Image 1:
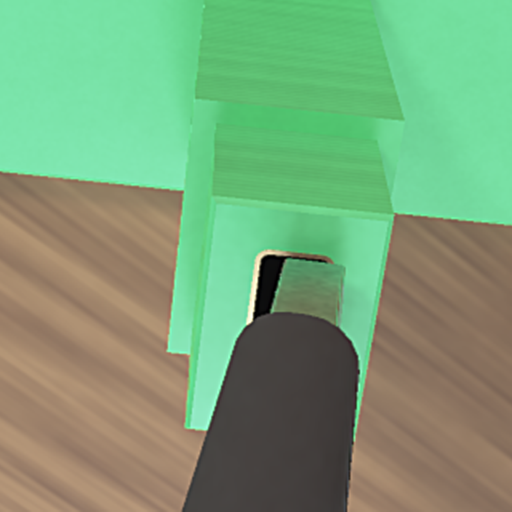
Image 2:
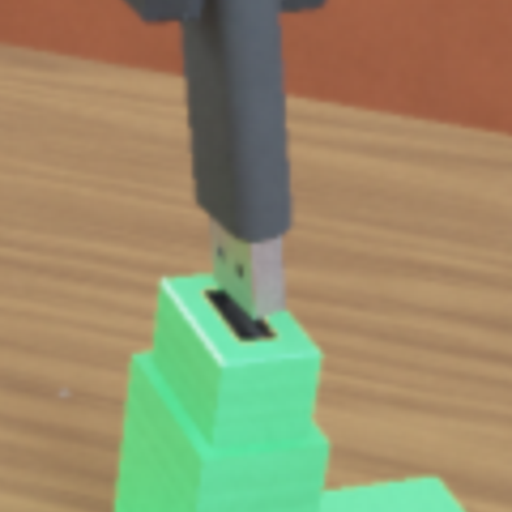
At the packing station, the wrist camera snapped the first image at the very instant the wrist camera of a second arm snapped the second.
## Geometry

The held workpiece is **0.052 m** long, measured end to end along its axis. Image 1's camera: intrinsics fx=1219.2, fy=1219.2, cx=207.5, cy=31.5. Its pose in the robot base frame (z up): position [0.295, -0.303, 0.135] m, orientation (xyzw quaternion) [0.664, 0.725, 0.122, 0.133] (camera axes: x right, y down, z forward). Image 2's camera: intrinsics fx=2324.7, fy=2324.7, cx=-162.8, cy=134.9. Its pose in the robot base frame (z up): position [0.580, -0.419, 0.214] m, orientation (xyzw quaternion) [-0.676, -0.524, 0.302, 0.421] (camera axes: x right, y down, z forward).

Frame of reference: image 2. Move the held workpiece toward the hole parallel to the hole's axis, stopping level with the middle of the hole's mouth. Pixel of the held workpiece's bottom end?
x=247, y=308
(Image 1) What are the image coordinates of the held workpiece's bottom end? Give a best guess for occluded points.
x=309, y=333
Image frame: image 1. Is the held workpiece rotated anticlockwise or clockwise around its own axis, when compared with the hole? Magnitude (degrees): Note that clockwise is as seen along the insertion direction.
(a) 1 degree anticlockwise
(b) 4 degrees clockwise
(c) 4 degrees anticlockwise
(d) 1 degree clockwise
c
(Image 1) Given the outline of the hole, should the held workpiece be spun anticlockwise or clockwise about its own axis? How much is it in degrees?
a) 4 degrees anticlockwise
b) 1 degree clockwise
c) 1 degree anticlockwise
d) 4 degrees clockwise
d
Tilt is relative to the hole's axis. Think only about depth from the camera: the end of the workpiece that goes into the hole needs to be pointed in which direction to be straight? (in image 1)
Toward the camera
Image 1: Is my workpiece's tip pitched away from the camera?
Yes.
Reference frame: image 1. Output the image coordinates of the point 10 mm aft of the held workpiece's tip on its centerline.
x=295, y=407
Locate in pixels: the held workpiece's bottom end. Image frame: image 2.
x=249, y=296
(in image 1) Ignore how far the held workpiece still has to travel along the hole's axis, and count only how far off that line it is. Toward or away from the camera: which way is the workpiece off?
Toward the camera
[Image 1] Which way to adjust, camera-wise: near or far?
Far.
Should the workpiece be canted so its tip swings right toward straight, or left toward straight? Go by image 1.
Left
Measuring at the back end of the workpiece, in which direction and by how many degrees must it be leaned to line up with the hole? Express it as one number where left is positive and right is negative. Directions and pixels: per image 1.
-8°
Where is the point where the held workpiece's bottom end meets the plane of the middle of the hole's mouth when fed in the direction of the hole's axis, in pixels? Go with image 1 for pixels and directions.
x=308, y=318
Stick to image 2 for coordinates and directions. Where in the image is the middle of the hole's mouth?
x=239, y=314
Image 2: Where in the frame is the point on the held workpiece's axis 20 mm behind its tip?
x=239, y=159
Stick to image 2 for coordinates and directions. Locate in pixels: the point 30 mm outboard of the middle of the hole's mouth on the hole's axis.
x=266, y=107
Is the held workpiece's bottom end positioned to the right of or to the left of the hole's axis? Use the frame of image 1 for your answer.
Right
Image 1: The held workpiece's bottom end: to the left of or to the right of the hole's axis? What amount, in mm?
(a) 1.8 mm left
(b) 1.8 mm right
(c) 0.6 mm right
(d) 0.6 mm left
b
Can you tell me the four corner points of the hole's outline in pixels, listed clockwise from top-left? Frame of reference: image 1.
x=261, y=252, x=331, y=260, x=308, y=400, x=242, y=393
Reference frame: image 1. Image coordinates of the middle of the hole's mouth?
x=285, y=328
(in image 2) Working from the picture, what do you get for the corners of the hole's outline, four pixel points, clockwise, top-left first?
x=201, y=291, x=238, y=287, x=278, y=338, x=240, y=342
